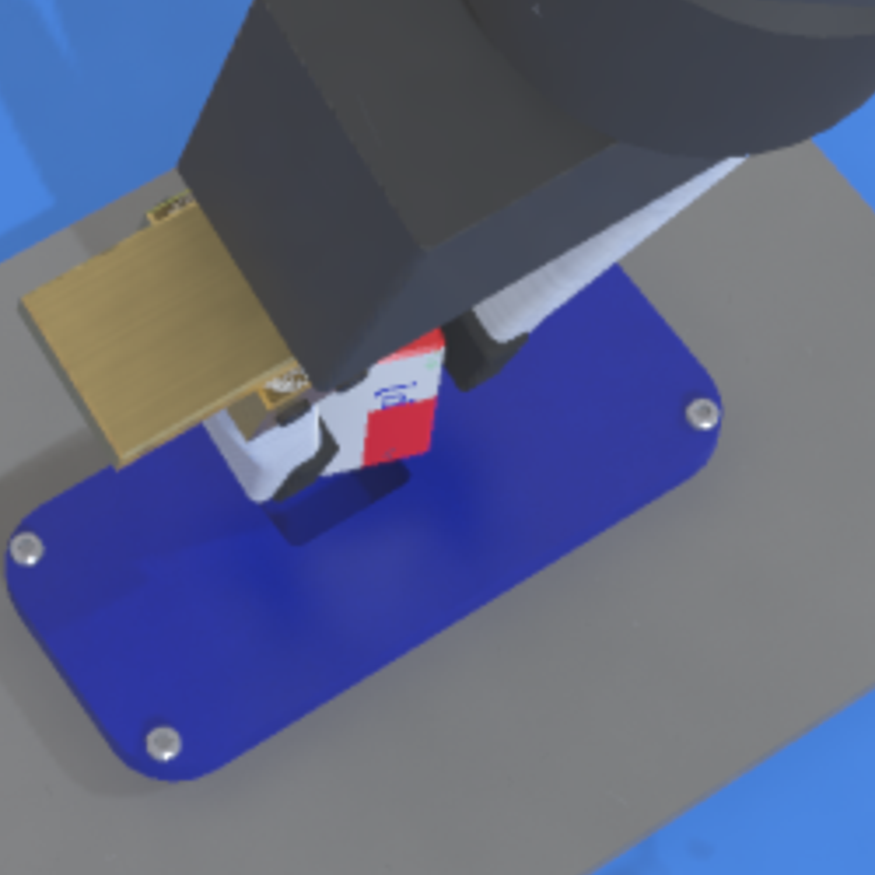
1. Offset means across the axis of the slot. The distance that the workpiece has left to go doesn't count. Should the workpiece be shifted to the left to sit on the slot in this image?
Yes

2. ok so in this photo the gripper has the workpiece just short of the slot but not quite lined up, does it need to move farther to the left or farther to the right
farther to the left

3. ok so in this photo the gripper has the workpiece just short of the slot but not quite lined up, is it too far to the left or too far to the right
too far to the right

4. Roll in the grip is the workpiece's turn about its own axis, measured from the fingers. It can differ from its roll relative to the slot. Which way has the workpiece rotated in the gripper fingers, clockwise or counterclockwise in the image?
Clockwise

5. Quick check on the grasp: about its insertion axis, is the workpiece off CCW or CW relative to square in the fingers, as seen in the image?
CW

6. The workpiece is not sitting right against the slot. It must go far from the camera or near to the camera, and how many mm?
Near to the camera, by 3 mm.

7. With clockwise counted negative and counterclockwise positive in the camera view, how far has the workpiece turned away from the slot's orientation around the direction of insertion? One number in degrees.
-18°

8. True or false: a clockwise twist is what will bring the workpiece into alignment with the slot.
False

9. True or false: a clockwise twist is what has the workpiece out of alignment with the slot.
True
